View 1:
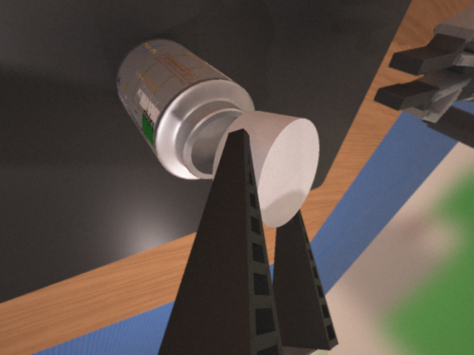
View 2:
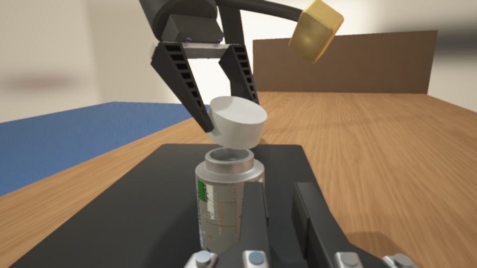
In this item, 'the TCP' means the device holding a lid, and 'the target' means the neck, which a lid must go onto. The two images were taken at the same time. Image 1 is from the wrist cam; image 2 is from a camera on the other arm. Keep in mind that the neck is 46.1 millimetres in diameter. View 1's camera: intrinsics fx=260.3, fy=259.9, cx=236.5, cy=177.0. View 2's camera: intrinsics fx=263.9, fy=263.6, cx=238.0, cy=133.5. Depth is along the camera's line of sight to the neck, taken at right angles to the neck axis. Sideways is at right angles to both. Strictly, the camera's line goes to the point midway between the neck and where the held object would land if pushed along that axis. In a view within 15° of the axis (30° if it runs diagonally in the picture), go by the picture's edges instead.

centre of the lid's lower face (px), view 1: (248, 161)
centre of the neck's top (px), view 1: (221, 147)
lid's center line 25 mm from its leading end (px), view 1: (290, 174)
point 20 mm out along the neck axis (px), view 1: (241, 167)
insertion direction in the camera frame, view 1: [-0.54, -0.59, 0.60]
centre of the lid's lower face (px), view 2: (232, 133)
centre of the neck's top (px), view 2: (229, 154)
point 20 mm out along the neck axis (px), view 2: (228, 133)
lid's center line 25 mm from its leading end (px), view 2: (238, 109)
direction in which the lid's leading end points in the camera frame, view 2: [-0.23, 0.84, 0.50]
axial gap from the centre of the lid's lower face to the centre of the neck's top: 21 mm
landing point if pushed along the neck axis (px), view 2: (233, 155)
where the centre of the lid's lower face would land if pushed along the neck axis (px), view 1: (227, 140)
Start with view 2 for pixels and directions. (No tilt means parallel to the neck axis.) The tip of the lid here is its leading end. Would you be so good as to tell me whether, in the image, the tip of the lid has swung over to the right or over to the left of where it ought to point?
It has swung 13.8° over to the left.
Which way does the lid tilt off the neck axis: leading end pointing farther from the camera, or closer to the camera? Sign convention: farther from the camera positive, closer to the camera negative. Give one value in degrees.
16.1
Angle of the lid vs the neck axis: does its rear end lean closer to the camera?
yes
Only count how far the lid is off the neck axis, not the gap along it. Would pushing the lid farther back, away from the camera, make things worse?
No
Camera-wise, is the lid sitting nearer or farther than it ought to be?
nearer
